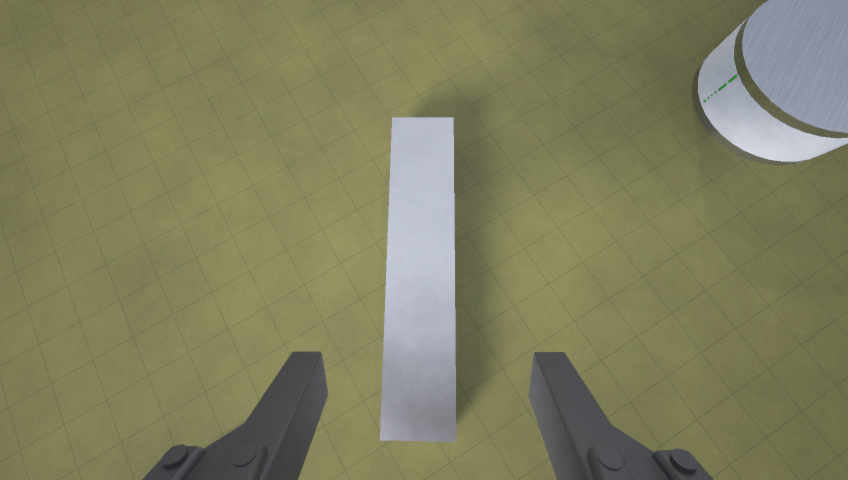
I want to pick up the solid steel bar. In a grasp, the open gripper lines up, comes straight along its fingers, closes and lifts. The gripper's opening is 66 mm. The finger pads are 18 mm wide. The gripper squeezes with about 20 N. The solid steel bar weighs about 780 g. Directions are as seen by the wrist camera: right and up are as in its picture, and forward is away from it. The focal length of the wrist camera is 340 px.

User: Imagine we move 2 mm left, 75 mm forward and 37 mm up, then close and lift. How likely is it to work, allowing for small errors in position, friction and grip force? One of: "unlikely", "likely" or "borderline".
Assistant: likely
